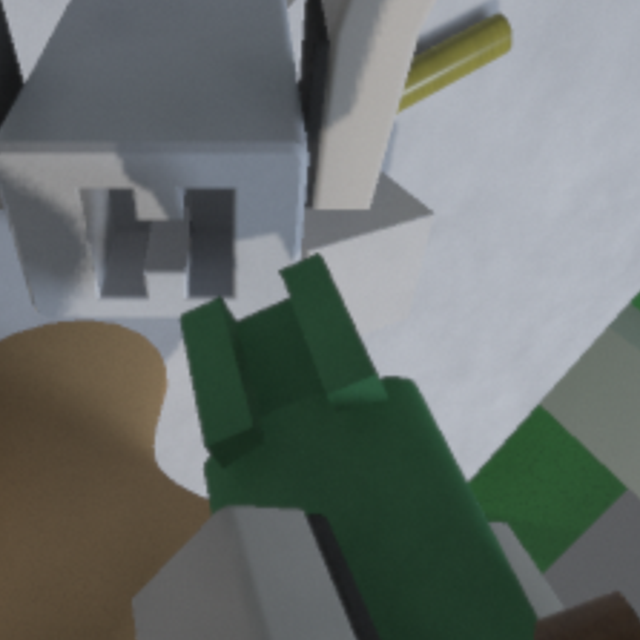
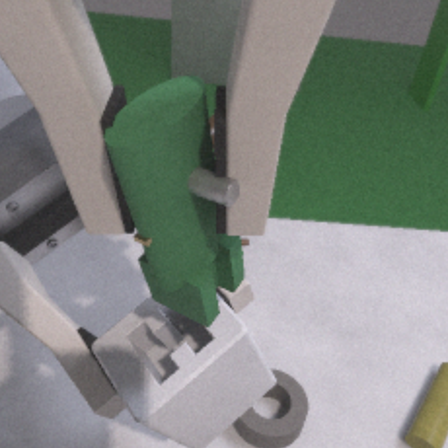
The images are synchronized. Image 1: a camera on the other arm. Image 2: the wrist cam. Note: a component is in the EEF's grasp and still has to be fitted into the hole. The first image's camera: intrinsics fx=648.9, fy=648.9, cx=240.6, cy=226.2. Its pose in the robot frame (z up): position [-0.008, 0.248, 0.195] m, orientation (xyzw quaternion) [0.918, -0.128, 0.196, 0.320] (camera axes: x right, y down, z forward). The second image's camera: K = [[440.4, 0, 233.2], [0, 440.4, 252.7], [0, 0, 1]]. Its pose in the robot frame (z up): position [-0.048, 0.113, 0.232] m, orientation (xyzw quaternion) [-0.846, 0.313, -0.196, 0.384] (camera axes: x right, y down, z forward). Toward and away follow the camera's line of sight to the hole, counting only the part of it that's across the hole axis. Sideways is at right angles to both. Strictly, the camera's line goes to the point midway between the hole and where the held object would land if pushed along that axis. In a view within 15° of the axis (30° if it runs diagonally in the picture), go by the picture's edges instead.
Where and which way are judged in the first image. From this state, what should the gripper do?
Swing the component's back end 12° left, pivoting on its leading end. Roll it 22° clockwise, as seen from its back end. Move the component 16.2 mm left and 1.5 mm to the near side. Then guide it straight in.
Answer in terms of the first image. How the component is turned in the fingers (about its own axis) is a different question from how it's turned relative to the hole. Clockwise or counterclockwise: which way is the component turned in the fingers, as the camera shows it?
clockwise
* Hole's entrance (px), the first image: (161, 248)
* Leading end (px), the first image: (273, 325)
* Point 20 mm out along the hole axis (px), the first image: (146, 355)
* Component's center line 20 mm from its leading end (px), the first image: (318, 457)
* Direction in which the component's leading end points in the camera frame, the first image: [-0.21, -0.62, 0.76]
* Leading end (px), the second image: (200, 290)
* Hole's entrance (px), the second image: (168, 336)
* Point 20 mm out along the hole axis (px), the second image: (142, 310)
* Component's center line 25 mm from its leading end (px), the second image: (186, 232)
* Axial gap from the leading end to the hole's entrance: 12.8 mm
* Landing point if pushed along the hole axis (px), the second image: (212, 309)
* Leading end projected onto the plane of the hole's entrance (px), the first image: (270, 260)
